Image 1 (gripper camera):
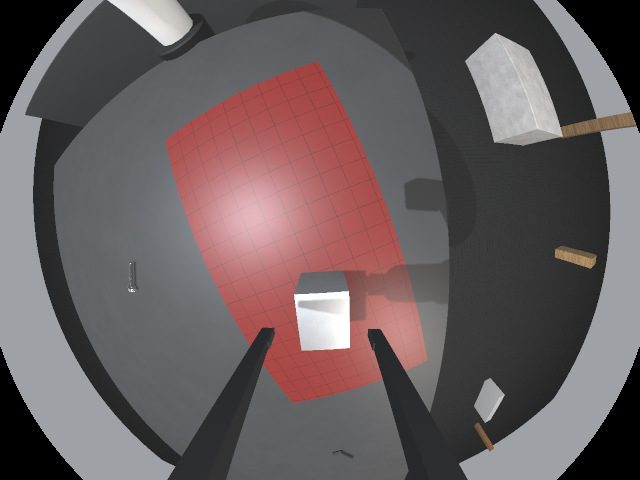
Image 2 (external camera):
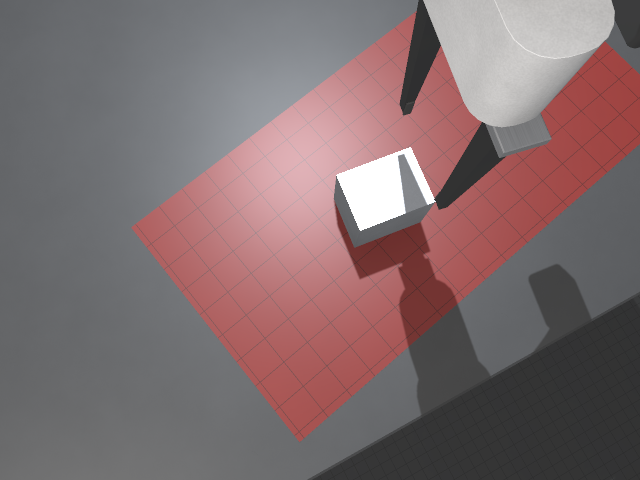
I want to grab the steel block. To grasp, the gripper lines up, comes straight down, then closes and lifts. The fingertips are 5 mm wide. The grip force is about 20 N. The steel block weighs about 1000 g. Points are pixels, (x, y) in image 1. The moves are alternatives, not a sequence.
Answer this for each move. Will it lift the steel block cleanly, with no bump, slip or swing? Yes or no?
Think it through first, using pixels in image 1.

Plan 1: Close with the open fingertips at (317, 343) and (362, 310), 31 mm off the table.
Way in: clear.
The fingers overlap it by 24 mm from their tips.
They meet a corner or a slope.
That's too steep for friction to hold.
Answer: No

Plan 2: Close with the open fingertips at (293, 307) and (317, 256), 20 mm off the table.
Way in: clear.
The fingers overlap it by 35 mm from their tips.
They meet a corner or a slope.
That's too steep for friction to hold.
Answer: No
